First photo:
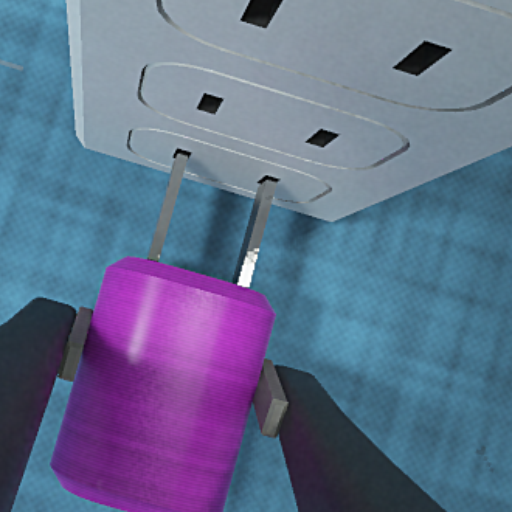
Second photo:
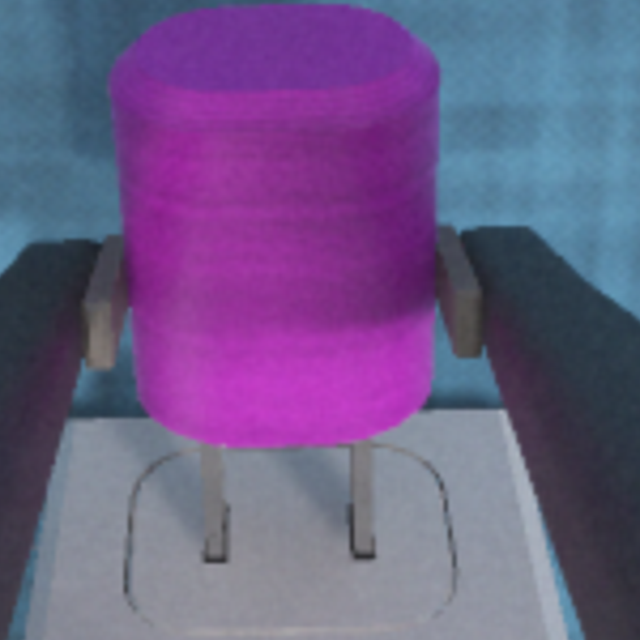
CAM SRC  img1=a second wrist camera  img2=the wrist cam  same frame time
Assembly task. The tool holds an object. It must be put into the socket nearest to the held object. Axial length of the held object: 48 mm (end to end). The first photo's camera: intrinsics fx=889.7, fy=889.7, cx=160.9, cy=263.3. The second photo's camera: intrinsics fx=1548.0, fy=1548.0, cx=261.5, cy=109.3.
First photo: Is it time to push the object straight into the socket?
Yes. It's lined up and straight, so guide it straight in.
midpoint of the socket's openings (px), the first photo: (225, 168)
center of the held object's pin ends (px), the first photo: (224, 169)
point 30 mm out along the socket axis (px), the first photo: (166, 375)
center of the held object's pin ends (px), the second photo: (289, 531)
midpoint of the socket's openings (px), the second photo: (289, 532)
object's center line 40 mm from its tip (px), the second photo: (276, 135)
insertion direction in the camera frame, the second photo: [0.03, 0.87, 0.49]
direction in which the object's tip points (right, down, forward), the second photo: [0.03, 0.87, 0.48]
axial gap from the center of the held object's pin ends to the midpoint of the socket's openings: 0.2 mm
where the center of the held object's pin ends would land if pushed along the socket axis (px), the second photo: (289, 532)
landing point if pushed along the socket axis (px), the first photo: (225, 168)
